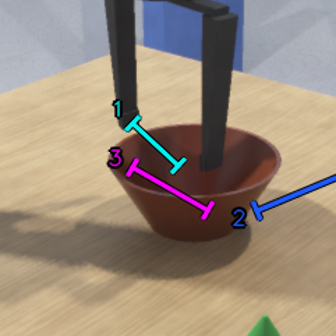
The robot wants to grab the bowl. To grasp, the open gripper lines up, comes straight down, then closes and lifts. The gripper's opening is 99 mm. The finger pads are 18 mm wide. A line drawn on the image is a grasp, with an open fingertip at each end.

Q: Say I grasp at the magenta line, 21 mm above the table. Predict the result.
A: It swings in the fingers, since they grip too far from its center of mass.
